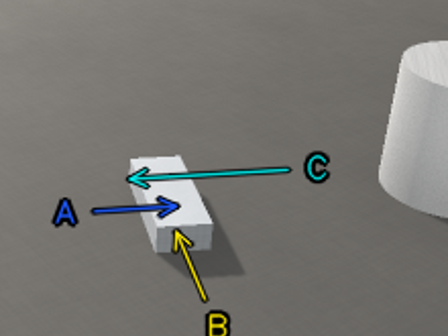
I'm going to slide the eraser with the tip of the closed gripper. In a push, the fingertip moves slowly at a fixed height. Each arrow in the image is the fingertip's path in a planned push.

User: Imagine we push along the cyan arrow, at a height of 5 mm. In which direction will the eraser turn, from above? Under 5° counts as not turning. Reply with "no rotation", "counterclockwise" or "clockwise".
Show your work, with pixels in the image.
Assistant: The push goes from (288, 169) to (130, 179).
In the image, it goes mostly left.
The center of mass is at (168, 201).
The push's line passes above the center of mass.
Pushing left, above the center of mass, turns it counterclockwise.
Answer: counterclockwise
